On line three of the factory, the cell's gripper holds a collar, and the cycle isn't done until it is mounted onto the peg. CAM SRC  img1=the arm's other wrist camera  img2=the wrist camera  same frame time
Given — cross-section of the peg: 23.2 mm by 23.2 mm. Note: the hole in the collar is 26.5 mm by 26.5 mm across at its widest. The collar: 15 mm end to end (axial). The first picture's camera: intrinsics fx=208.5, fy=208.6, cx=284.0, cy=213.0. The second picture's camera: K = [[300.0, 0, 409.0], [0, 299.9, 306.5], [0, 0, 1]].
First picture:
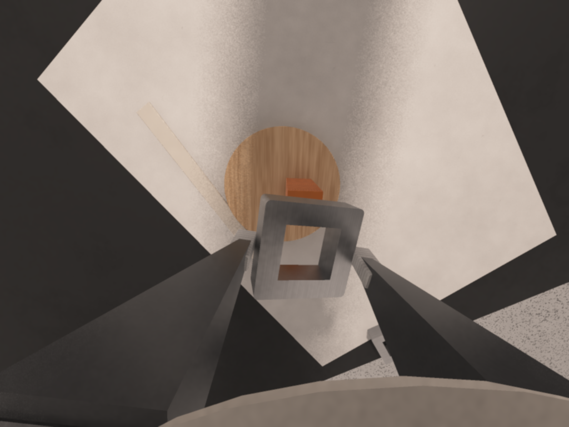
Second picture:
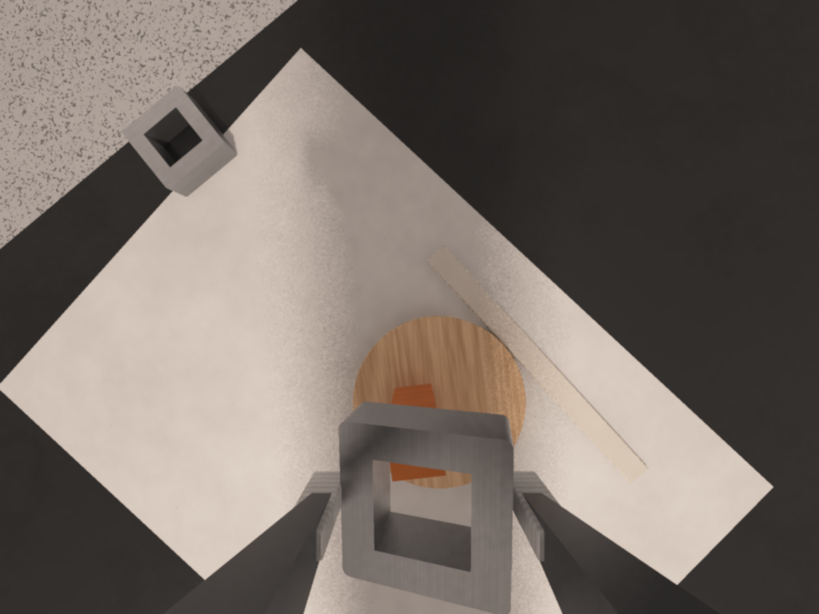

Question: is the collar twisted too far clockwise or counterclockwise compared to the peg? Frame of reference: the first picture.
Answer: clockwise
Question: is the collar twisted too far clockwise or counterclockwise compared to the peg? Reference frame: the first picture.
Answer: clockwise
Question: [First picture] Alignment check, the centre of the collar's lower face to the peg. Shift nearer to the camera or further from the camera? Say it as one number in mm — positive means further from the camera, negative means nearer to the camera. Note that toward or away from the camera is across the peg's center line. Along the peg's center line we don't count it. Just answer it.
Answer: -6.4
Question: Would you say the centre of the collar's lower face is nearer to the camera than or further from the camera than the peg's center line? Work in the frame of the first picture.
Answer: further
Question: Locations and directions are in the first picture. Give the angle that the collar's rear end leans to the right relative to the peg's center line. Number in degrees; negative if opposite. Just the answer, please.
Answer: 14
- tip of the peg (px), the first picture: (304, 208)
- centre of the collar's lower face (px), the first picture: (299, 241)
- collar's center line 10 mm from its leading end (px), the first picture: (306, 249)
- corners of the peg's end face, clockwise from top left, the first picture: (287, 190), (323, 191), (320, 225), (286, 224)
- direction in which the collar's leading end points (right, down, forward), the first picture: [-0.25, -0.26, 0.93]
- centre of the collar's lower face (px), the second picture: (430, 479)
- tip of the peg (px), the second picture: (415, 451)
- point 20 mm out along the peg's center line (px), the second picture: (416, 479)
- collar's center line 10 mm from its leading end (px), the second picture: (423, 501)
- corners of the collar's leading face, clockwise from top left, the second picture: (360, 400), (509, 414), (506, 564), (362, 533)
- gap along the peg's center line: 34.8 mm
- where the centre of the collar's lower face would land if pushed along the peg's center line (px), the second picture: (425, 431)
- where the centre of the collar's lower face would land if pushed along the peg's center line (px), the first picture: (295, 219)
